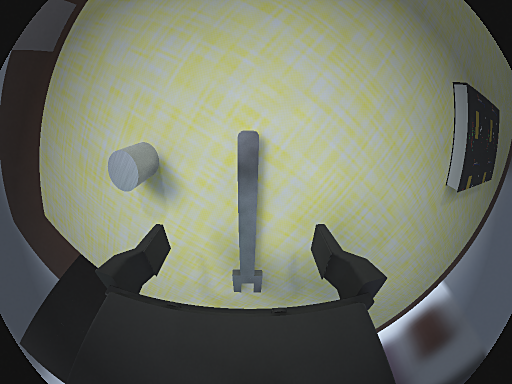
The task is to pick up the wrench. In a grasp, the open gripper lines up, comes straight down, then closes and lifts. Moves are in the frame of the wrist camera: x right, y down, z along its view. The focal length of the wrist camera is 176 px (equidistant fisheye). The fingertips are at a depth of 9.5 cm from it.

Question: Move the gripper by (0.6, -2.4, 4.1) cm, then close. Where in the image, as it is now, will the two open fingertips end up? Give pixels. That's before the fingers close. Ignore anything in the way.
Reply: (196, 195) and (304, 194)

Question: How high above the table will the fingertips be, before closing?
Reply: 0.3 cm

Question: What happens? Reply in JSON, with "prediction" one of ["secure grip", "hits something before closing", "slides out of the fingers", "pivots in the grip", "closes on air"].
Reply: {"prediction": "secure grip"}
